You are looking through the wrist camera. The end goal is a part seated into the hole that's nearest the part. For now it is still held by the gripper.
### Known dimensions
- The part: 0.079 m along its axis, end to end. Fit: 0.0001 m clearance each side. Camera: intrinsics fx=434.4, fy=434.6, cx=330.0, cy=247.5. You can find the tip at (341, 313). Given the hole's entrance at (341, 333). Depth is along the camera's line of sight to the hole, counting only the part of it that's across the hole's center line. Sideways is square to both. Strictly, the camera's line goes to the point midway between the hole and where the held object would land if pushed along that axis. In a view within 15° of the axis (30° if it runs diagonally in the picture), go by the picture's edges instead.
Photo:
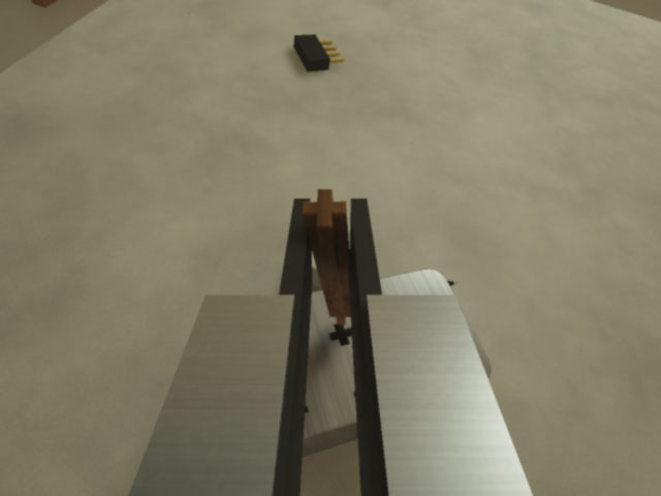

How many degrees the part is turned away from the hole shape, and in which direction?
18° clockwise

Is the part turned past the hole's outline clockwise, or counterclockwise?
clockwise

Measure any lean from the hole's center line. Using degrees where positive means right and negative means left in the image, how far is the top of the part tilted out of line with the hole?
-7°

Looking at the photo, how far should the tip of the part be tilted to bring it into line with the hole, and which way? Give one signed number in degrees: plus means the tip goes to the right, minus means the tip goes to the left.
-7°

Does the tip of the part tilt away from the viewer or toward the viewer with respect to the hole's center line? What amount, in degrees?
16° away

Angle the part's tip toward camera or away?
toward

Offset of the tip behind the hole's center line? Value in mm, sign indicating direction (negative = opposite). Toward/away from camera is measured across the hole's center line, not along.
3

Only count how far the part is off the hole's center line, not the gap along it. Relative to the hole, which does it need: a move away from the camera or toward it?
toward
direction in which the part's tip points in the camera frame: [0.06, 0.39, 0.92]
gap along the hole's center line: 9 mm
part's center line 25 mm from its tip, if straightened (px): (355, 276)
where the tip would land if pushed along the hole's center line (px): (337, 324)
